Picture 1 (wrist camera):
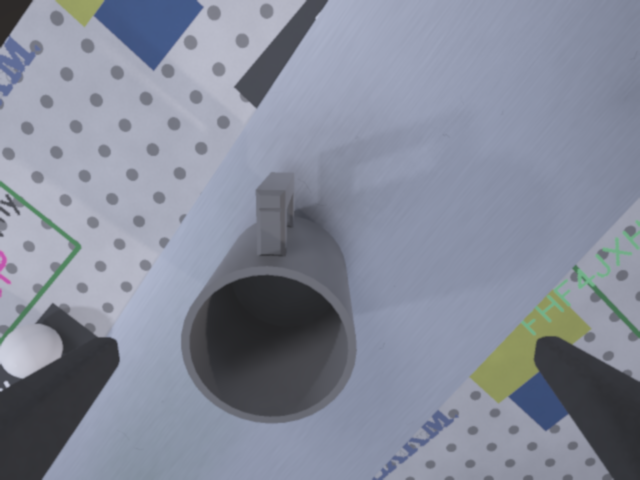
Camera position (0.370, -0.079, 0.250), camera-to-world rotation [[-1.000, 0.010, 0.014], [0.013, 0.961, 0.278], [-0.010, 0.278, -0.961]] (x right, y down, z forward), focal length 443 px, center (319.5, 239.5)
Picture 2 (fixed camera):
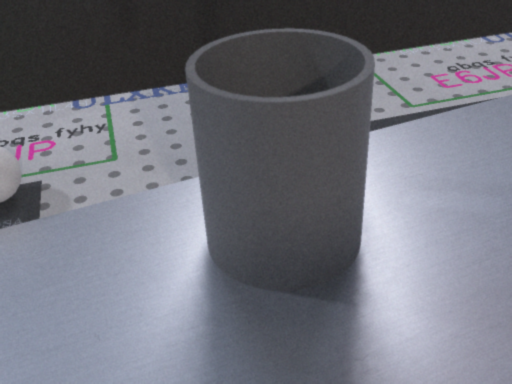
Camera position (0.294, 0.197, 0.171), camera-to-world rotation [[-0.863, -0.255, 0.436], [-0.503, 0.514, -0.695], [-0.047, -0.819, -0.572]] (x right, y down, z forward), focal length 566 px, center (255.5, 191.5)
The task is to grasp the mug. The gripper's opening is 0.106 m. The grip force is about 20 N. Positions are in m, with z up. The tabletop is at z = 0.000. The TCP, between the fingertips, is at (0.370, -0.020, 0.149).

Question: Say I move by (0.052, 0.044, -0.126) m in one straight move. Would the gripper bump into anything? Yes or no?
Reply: Yes

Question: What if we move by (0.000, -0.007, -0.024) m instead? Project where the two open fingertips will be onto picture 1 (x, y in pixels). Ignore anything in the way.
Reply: (150, 291) and (501, 290)

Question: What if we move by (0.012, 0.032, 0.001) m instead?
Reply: (88, 455) and (475, 455)

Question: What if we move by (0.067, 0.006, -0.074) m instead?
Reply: (41, 273) and (291, 273)

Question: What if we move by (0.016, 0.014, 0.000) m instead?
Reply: (65, 397) and (466, 397)

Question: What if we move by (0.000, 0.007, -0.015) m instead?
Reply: (145, 346) and (508, 346)

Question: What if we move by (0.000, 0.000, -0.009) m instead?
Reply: (133, 333) and (519, 333)

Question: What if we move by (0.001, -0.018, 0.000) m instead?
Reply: (105, 286) and (540, 285)
